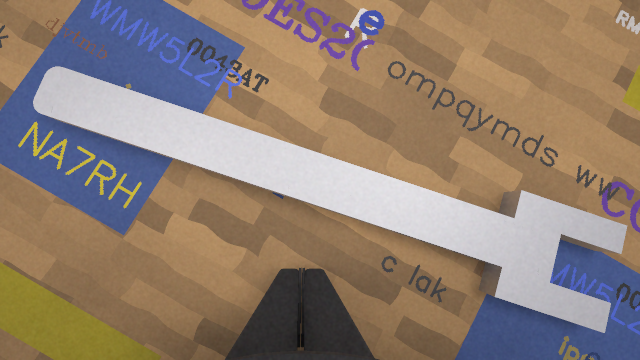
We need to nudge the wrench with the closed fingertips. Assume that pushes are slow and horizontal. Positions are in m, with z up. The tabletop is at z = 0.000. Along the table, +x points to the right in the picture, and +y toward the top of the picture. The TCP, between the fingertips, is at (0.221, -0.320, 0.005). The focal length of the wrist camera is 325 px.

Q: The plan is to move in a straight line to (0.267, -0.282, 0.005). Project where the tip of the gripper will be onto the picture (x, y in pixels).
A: (429, 165)

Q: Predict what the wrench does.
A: It slides, and turns counterclockwise by about 15° (seen from above).

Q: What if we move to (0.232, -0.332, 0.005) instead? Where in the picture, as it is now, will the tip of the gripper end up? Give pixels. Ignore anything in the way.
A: (334, 309)

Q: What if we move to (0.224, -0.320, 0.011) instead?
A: (311, 276)
